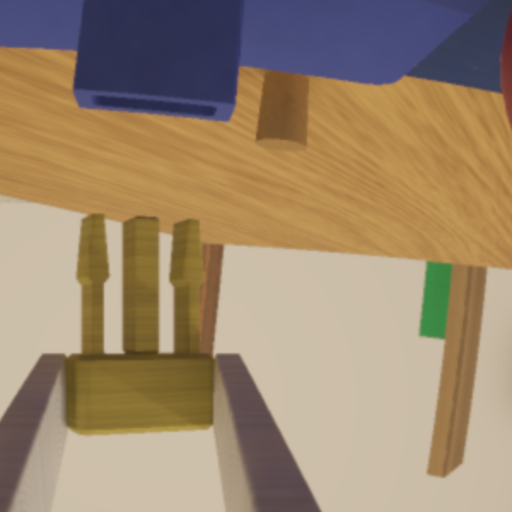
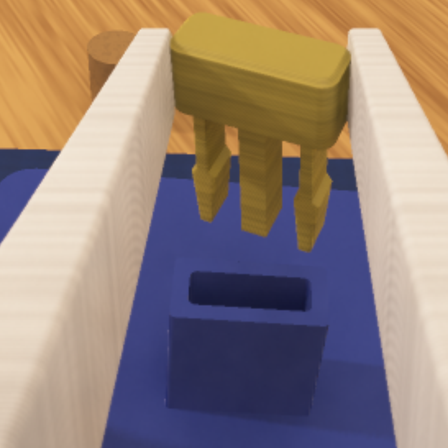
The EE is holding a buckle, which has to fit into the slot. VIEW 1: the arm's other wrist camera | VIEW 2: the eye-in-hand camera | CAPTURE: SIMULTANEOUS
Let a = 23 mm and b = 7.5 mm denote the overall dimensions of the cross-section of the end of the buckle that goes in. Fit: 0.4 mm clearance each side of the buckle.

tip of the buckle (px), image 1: (140, 218)
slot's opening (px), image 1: (153, 105)
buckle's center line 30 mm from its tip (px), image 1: (140, 381)
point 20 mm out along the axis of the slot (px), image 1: (143, 207)
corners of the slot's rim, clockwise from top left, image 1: (90, 94), (217, 106), (214, 116), (93, 105)
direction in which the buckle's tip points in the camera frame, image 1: [0.00, -1.00, -0.08]
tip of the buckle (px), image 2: (262, 220)
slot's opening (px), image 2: (250, 291)
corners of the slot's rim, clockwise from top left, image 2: (190, 270), (310, 278), (312, 311), (187, 304)
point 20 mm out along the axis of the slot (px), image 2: (259, 218)
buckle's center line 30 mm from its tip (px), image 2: (260, 90)
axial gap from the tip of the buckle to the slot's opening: 22.5 mm
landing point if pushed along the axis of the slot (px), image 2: (251, 303)
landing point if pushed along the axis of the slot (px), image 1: (152, 101)
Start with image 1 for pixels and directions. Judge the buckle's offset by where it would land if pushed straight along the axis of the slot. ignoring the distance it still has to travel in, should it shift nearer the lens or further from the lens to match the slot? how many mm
further from the lens, 3.0 mm
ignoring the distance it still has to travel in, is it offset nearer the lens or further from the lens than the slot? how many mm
nearer the lens, 3.0 mm
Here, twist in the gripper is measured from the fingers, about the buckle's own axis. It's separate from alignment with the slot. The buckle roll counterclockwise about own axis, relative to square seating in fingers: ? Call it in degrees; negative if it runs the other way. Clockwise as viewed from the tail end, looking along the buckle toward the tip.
-21.8
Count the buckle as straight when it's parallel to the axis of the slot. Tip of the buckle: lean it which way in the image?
Right
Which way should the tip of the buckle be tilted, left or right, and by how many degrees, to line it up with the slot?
Right, 5.6 degrees
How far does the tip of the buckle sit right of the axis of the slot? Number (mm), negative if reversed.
-0.3
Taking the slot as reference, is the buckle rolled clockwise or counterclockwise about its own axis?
clockwise
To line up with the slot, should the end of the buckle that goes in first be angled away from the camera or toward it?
toward
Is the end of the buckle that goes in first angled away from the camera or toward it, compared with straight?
away
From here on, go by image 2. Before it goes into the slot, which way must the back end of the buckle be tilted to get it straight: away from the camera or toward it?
The back end must be tilted 2.7° away from the camera.
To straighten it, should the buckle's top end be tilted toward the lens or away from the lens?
Away from the lens, 2.7 degrees.
